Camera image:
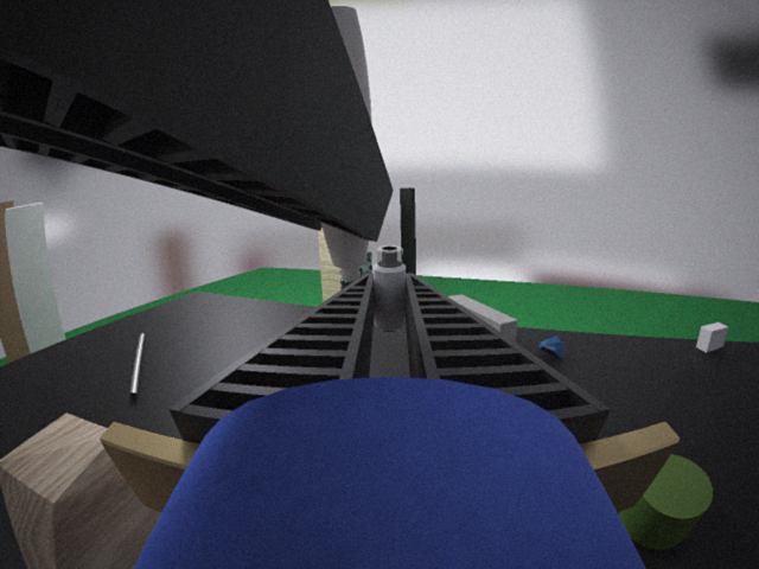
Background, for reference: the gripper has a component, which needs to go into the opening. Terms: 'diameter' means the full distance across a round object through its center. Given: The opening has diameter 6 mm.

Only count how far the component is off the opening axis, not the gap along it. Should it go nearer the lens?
No

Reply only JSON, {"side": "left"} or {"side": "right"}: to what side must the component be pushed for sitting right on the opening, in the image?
{"side": "right"}

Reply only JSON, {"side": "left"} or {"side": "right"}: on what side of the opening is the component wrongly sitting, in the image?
{"side": "left"}

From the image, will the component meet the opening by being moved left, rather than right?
No

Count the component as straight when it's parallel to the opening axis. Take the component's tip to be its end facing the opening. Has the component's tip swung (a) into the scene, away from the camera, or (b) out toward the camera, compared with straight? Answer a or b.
a

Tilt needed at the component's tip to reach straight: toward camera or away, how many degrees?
Toward, 8°

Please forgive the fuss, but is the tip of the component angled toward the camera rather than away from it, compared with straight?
No
